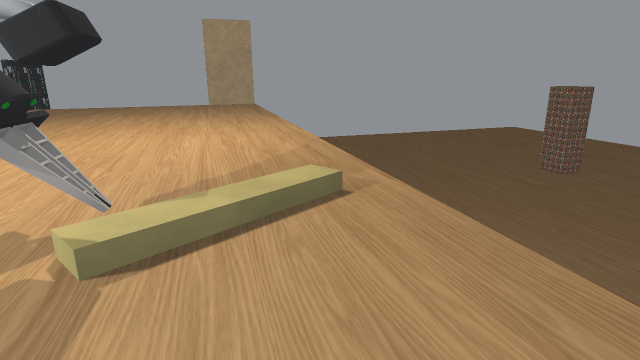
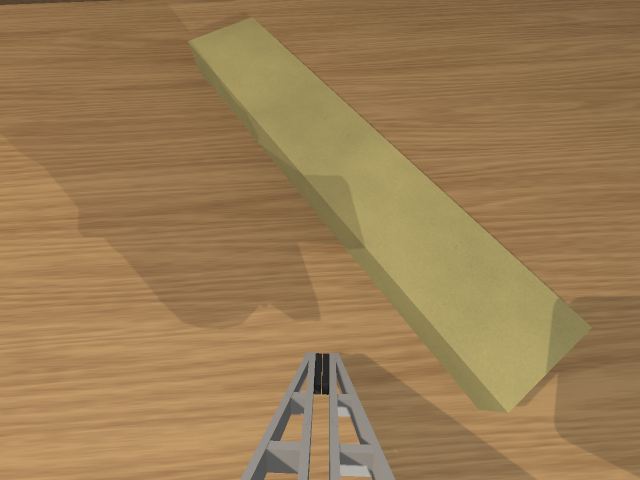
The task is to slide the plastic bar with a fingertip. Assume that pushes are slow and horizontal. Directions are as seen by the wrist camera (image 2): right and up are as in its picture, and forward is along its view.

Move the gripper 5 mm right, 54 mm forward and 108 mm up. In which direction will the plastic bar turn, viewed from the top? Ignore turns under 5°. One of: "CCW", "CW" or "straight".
straight

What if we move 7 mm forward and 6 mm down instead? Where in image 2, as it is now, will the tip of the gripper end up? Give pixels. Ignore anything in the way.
(322, 367)

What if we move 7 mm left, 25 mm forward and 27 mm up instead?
(306, 273)

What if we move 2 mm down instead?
(322, 362)

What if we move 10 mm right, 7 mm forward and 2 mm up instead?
(350, 345)

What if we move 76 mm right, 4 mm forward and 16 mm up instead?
(531, 308)
